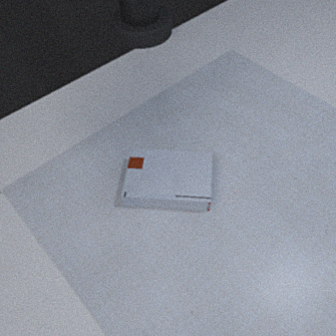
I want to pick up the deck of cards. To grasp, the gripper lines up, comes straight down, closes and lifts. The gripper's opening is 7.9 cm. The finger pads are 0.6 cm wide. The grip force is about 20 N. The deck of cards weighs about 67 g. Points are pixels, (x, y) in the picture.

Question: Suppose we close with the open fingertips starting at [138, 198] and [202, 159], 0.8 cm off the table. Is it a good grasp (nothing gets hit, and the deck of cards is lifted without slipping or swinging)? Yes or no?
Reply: No
